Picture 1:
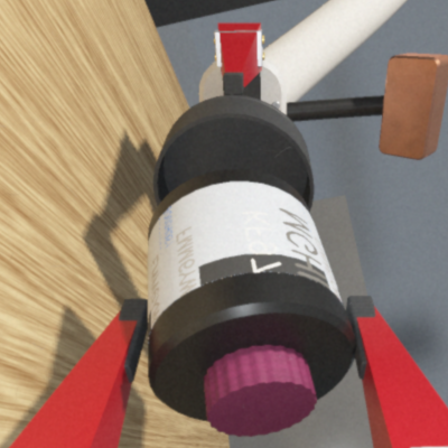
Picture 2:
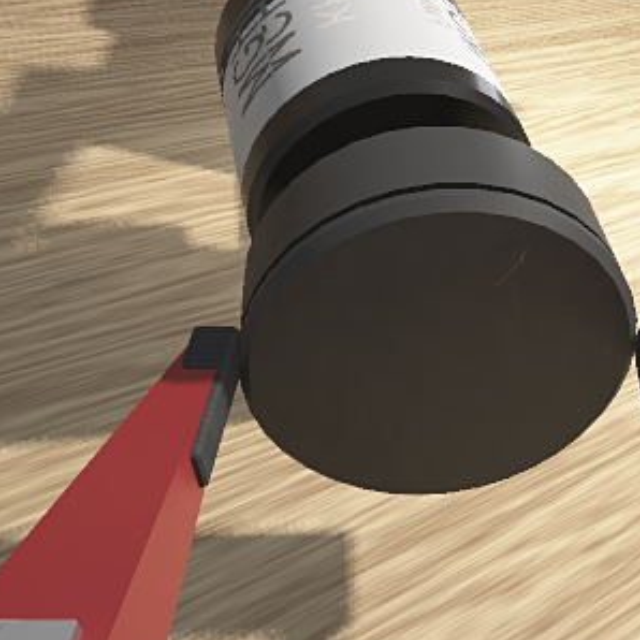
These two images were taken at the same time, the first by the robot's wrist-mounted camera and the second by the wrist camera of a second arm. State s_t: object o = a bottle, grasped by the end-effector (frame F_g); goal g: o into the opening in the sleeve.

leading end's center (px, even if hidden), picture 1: (231, 236)
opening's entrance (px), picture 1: (234, 193)
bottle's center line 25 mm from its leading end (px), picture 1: (239, 281)
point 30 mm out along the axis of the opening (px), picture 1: (230, 231)
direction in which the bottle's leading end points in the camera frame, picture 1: [-0.17, -0.74, 0.65]
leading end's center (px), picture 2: (398, 210)
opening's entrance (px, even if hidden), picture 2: (429, 288)
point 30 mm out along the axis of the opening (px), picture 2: (414, 205)
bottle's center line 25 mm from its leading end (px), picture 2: (374, 141)
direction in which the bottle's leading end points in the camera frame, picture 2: [0.29, 0.72, -0.63]
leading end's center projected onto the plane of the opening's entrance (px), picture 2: (411, 289)
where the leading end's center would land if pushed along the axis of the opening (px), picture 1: (234, 201)
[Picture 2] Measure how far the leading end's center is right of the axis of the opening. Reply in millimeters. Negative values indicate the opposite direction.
-3
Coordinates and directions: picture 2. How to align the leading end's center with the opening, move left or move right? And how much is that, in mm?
3 mm right
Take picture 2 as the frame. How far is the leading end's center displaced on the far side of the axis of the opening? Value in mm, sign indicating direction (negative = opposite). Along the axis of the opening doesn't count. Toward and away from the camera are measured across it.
0
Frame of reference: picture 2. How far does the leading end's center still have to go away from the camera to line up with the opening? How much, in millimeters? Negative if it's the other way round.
0
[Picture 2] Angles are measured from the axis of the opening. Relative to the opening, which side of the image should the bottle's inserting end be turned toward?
Left
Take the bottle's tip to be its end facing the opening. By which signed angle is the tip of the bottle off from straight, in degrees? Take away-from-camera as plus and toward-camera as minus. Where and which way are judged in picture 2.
+10°
